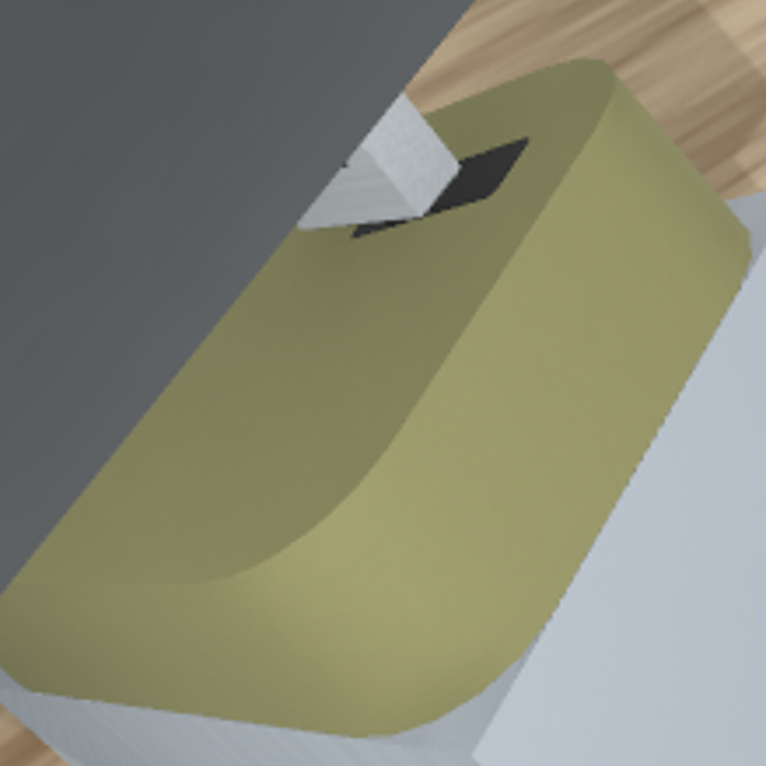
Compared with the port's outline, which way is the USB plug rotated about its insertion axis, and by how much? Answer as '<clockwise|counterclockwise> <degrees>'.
clockwise 7
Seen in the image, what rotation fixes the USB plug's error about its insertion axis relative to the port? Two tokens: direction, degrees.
anticlockwise 7
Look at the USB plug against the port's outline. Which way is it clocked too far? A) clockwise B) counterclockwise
A
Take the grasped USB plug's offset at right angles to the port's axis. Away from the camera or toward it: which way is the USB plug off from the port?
away
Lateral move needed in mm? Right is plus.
3 mm
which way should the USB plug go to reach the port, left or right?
right
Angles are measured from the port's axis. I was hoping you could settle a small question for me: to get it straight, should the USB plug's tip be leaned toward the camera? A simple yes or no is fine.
Yes
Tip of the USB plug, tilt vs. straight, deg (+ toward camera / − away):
-4°
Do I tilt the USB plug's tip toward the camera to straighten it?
Yes.
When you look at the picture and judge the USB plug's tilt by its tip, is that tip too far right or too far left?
The tip is too far left.
